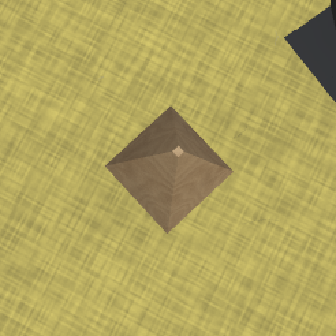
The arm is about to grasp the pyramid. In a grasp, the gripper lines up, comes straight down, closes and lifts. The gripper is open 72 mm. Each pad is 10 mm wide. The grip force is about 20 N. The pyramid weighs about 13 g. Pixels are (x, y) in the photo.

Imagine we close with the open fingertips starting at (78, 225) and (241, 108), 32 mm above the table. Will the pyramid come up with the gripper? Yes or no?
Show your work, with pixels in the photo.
Way in: clear.
The fingers overlap it by 15 mm from their tips.
Width at the pads: 13 mm
Once gripped, the pads press on it about 20° from head-on.
Weight: about 13 g
Center of mass: (171, 164), 0 mm horizontally from the middle of where it's gripped
The pads can hold that.
Answer: Yes
